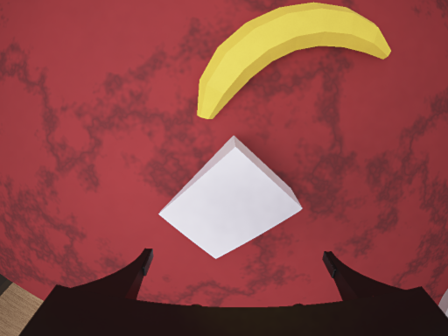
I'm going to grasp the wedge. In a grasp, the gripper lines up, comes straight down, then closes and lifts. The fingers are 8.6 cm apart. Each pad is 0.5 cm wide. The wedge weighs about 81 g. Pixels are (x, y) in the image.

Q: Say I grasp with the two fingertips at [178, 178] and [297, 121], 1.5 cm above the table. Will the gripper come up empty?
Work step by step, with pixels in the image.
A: Way in: clear.
The fingers overlap it by 2.0 cm from their tips.
They only catch its edge, so the first finger pushes it aside.
Answer: Yes
